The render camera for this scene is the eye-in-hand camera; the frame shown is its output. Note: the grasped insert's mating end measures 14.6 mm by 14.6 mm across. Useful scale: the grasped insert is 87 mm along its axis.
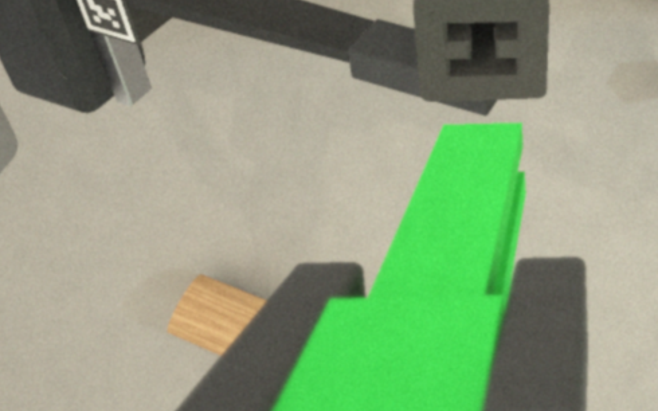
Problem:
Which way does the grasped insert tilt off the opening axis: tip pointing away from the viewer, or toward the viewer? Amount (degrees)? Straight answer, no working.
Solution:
21 degrees away
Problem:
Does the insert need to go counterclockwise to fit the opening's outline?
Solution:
No
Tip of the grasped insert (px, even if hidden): (485, 157)
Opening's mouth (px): (483, 51)
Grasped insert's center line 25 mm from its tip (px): (466, 223)
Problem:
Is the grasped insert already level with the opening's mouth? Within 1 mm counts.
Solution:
No
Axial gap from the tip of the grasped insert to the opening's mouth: 31.9 mm
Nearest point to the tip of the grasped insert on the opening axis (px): (485, 157)
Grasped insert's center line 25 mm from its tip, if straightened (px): (488, 265)
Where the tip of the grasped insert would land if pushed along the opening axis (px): (483, 52)
